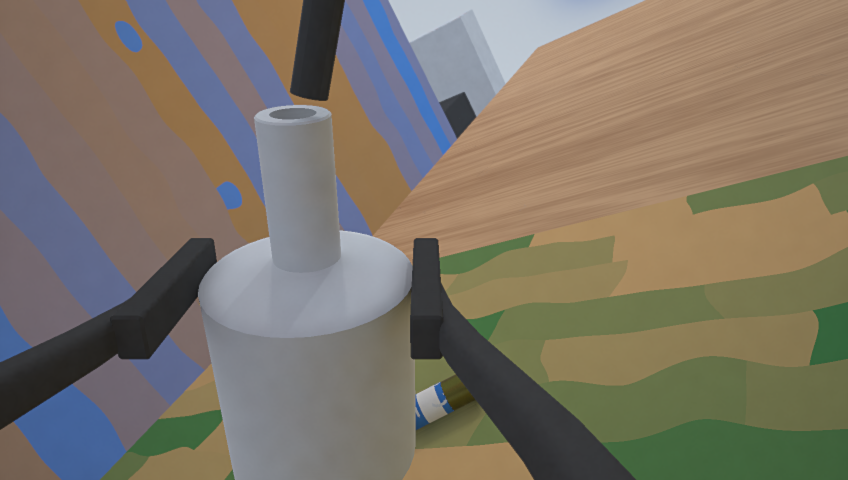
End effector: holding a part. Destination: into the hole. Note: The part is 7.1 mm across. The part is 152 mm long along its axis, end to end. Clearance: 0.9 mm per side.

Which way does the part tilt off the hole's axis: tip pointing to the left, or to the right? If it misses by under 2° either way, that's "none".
left
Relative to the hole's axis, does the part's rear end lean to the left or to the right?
right
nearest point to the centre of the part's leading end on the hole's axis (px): (291, 93)
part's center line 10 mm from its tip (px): (317, 40)
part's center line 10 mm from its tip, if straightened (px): (304, 39)
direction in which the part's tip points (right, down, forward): [-0.23, 0.90, 0.37]
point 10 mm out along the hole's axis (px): (287, 59)
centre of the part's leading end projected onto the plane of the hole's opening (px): (310, 115)
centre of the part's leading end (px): (309, 95)
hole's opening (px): (292, 113)
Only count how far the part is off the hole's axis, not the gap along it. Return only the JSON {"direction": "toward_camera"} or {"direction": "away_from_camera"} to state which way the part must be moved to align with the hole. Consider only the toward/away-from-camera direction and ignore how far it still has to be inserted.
{"direction": "away_from_camera"}
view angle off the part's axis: 79.6°
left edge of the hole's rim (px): (269, 114)
